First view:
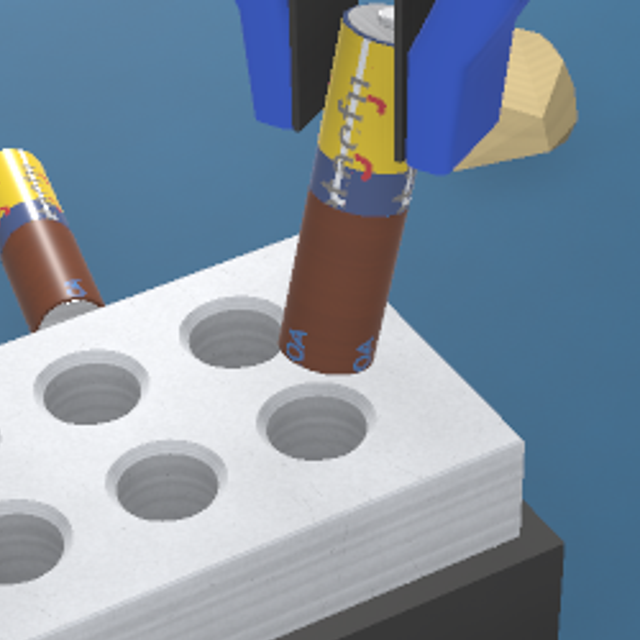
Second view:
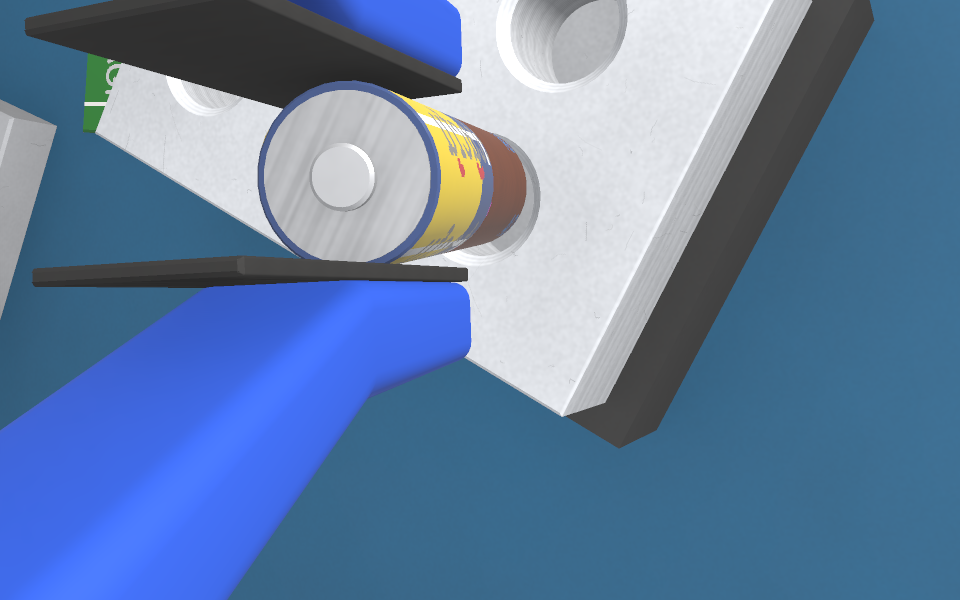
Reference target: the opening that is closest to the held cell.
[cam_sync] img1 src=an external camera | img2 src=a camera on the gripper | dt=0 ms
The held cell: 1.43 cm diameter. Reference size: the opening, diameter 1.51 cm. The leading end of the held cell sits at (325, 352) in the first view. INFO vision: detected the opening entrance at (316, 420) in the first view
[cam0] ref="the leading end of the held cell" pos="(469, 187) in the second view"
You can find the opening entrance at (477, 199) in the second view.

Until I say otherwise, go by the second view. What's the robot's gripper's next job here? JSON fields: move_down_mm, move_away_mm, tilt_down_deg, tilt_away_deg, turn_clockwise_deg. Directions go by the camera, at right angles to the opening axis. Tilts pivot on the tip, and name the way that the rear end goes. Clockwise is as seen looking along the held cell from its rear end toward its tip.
{"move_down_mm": 1.2, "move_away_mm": 3.4, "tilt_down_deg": -2, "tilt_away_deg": 15, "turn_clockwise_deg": 0}
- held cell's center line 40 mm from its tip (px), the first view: (380, 94)
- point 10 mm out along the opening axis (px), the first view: (314, 367)
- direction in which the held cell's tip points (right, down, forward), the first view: [-0.15, 0.77, 0.62]
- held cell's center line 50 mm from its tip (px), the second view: (345, 177)
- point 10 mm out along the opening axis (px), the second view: (444, 192)
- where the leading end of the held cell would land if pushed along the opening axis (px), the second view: (502, 194)
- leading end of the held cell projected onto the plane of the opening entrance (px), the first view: (327, 406)

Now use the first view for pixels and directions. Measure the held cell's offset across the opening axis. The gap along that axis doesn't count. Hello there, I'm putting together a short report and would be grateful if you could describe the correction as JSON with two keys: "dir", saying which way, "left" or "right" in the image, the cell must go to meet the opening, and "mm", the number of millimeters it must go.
{"dir": "left", "mm": 2}

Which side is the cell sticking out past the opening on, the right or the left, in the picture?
right
